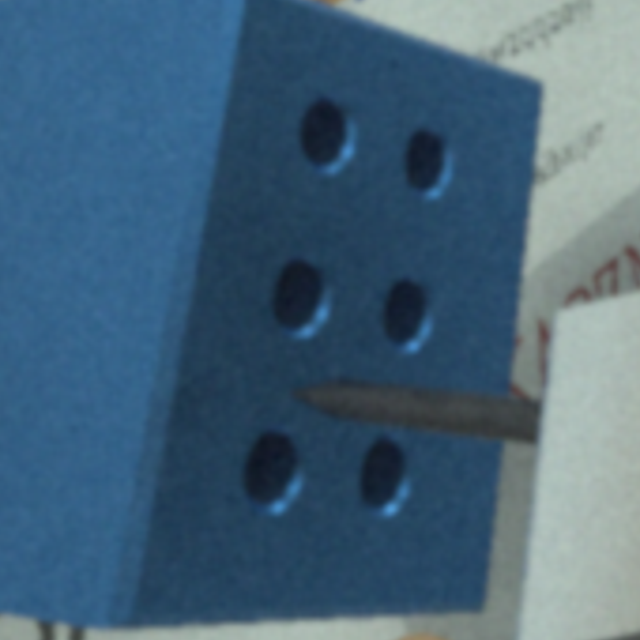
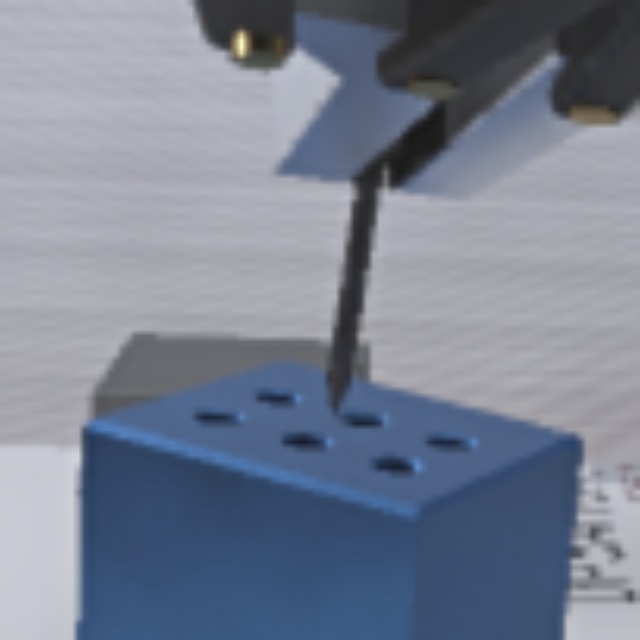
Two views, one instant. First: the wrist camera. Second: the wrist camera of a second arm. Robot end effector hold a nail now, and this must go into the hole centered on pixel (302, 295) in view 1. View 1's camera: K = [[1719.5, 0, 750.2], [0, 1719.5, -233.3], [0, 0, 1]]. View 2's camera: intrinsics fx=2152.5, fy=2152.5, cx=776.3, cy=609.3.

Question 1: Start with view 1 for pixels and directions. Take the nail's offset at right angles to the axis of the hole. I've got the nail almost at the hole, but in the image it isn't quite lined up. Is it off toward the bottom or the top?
bottom
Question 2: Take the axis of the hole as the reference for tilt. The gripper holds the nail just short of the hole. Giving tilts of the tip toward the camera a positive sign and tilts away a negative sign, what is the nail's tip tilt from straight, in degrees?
+4.5°
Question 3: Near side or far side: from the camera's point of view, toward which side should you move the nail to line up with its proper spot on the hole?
Far side
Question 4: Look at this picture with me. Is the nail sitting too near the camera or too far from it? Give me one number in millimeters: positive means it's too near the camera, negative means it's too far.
+5.8 mm
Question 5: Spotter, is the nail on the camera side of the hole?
Yes
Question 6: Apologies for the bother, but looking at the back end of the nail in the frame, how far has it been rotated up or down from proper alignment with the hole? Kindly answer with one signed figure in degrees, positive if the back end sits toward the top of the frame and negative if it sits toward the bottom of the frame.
-2.8°
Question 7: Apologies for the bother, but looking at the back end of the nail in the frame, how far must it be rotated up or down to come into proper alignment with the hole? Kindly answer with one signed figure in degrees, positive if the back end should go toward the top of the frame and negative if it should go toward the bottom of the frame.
+2.8°
